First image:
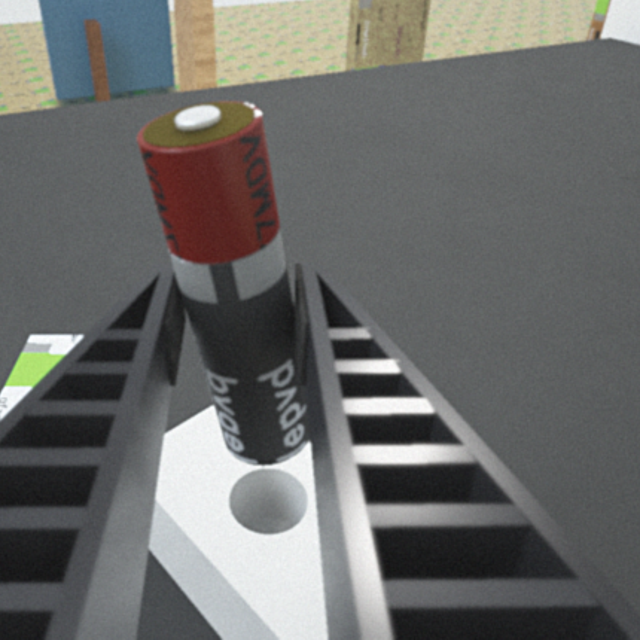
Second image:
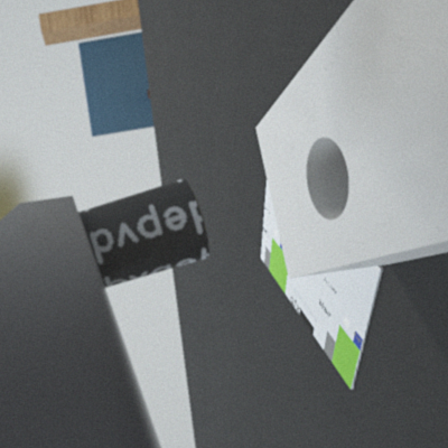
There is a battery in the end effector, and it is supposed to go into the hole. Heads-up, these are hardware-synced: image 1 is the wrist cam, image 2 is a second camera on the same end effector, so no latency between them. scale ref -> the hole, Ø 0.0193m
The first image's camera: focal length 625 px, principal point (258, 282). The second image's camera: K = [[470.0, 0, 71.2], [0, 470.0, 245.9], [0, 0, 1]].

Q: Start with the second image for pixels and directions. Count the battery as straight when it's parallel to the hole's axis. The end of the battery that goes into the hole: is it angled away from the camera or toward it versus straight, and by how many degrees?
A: Toward the camera, 3°
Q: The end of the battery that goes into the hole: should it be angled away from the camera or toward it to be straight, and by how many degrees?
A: Away from the camera, 3°
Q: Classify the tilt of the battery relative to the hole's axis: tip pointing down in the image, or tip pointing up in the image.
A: up
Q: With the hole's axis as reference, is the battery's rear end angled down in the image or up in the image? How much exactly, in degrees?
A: down, 9°
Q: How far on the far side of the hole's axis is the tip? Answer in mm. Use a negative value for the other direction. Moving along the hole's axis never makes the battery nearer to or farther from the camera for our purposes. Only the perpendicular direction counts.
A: -7.0
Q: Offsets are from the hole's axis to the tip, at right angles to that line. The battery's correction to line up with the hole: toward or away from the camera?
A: Away
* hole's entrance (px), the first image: (268, 499)
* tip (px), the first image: (268, 430)
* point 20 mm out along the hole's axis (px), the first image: (268, 441)
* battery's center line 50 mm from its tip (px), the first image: (219, 213)
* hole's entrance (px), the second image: (325, 179)
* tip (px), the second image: (196, 218)
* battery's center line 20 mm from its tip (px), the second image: (109, 244)
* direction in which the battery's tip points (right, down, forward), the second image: [0.95, -0.29, -0.11]
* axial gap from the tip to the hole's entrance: 32.2 mm
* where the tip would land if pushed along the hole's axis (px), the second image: (344, 195)
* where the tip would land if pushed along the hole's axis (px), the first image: (267, 529)
